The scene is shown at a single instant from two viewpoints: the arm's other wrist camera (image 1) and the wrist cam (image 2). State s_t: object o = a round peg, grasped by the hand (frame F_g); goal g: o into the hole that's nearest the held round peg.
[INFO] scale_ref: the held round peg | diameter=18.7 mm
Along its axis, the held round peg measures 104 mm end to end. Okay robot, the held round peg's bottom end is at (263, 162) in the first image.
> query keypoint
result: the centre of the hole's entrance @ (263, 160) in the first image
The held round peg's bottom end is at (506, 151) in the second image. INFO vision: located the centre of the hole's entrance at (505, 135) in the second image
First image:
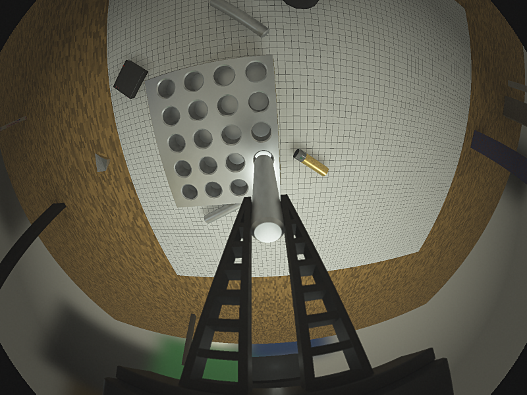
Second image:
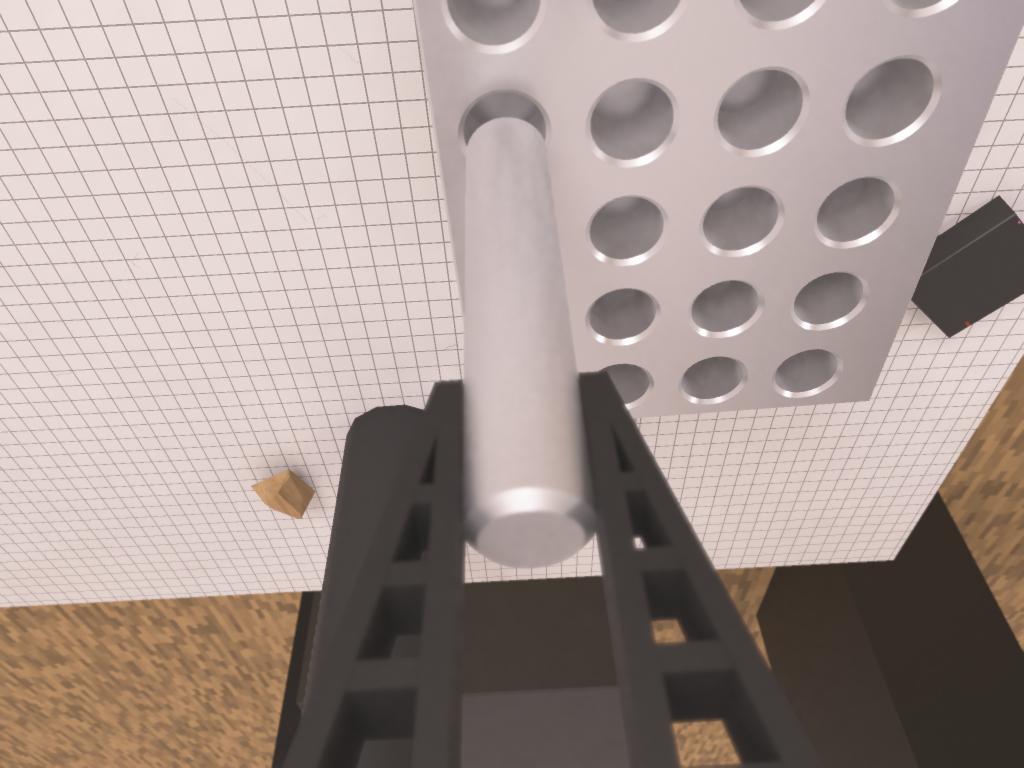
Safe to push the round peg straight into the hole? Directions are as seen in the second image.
Yes. It's lined up and straight, so guide it straight in.
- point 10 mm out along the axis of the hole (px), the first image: (263, 163)
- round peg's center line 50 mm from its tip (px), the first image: (265, 185)
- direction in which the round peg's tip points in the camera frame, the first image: [-0.02, -0.52, 0.85]
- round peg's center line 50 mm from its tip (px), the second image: (514, 287)
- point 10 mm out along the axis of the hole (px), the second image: (506, 156)
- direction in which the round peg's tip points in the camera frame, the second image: [-0.04, -0.72, 0.69]
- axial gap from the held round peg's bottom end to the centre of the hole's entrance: 7.3 mm
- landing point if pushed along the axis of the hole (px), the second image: (505, 136)
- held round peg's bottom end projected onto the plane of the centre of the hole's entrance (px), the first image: (263, 160)
